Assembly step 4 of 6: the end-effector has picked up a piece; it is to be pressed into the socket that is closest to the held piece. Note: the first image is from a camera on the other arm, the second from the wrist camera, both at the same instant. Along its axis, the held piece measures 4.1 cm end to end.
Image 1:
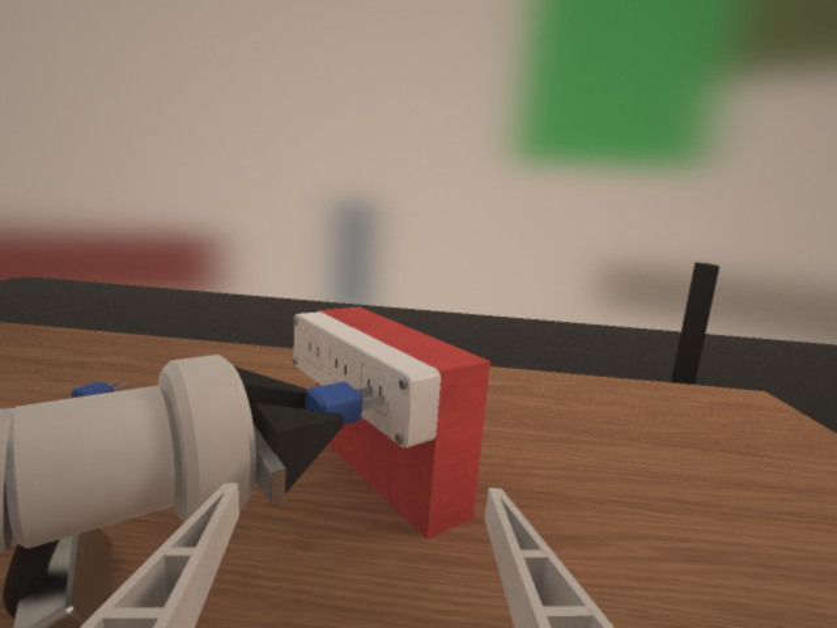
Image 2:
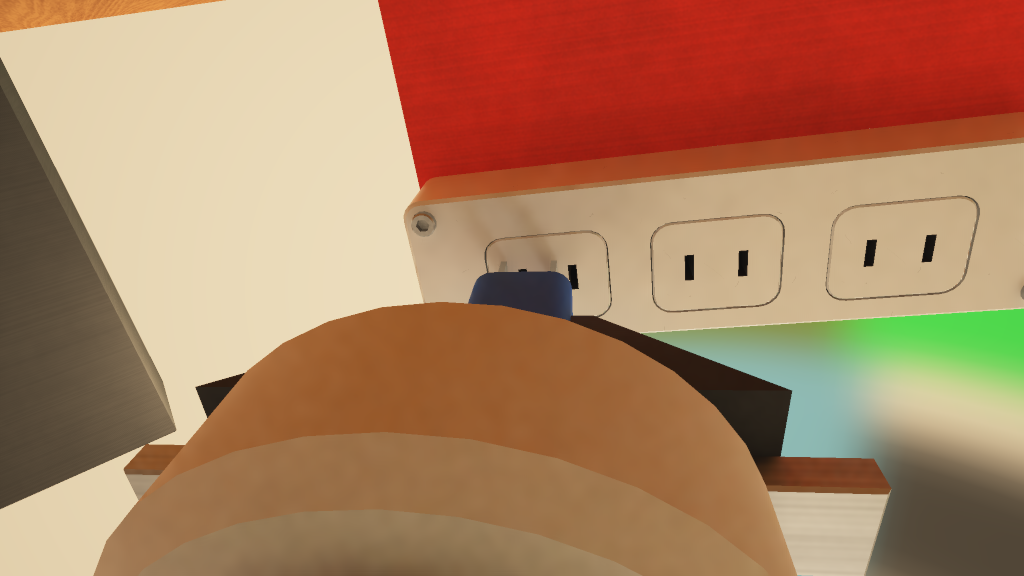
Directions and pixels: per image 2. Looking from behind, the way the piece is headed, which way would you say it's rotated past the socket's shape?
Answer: Clockwise.
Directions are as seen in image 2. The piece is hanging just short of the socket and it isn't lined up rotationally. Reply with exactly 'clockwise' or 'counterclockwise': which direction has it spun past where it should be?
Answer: clockwise
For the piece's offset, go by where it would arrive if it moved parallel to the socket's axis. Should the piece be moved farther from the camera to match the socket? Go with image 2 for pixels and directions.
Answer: Yes
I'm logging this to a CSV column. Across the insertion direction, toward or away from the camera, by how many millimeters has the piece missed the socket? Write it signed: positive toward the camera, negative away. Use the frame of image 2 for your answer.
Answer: 1.5
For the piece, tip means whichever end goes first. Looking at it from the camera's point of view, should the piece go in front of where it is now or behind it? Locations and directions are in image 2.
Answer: behind
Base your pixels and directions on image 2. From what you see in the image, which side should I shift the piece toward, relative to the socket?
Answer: The right
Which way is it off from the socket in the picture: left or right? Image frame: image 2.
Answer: Left
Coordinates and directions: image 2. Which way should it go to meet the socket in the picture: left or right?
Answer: Right
